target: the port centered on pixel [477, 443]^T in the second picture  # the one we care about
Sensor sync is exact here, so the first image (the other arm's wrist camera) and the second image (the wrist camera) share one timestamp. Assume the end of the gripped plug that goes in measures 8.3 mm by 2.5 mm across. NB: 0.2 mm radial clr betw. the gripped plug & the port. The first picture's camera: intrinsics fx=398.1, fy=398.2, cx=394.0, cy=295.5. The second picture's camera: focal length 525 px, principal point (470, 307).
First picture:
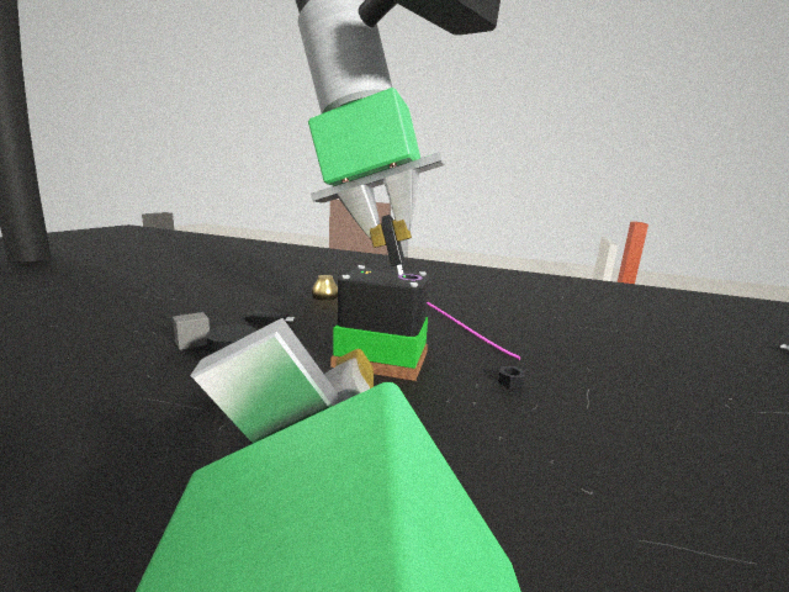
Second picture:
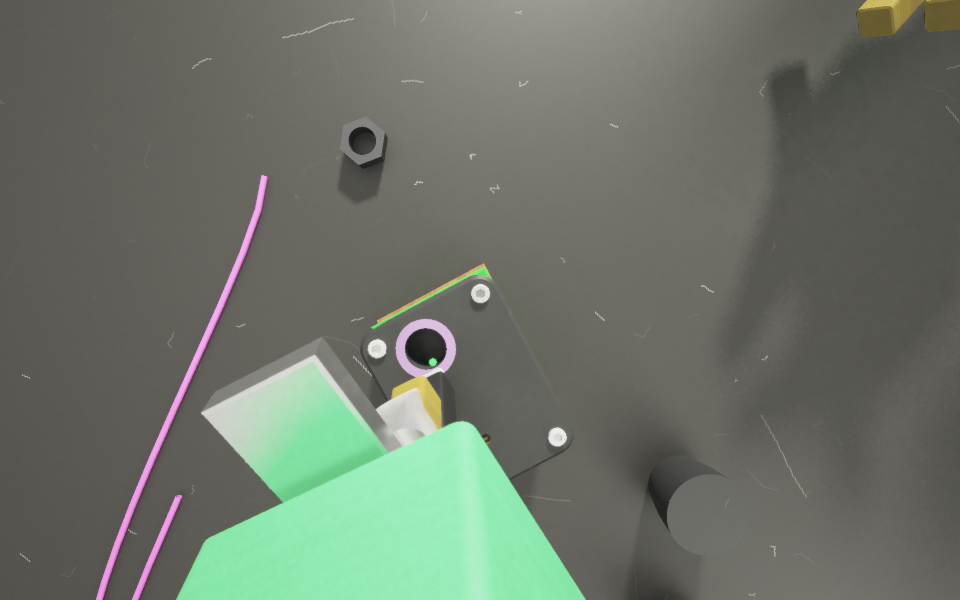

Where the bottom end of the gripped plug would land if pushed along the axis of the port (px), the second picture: (430, 375)
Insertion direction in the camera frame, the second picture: [-0.01, -0.07, 1.00]
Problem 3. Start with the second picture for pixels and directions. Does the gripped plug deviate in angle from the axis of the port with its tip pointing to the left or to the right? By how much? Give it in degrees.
Left, 3 deg
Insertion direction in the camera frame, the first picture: [-0.05, 0.96, 0.29]
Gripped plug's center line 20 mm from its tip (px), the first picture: (394, 247)
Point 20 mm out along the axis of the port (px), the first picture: (368, 245)
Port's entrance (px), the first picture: (367, 272)
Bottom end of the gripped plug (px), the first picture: (401, 274)
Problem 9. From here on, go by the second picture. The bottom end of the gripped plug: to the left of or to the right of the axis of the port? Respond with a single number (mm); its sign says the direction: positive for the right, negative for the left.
-13.5
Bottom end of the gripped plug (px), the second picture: (430, 375)
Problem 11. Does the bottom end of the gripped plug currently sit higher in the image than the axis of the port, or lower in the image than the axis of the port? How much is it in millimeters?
Higher, 20.1 mm
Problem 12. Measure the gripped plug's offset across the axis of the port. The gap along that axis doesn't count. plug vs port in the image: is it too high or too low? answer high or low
high
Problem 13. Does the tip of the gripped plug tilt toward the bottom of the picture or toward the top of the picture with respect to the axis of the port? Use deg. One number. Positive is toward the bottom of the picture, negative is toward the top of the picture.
-20
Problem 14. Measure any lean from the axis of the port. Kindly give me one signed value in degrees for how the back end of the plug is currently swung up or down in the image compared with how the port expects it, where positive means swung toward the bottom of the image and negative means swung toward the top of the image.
+20°
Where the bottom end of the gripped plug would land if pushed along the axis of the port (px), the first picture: (401, 275)
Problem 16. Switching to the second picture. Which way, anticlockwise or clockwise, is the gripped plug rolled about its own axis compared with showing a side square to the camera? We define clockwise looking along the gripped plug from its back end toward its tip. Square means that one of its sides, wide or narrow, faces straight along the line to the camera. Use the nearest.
Anticlockwise
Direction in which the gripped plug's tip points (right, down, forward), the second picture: [-0.07, -0.41, 0.91]
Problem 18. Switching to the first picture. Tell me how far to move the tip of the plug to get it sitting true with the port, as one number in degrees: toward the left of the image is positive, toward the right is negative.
17°
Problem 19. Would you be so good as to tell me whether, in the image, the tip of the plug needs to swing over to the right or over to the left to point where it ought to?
It needs to swing 17° over to the left.
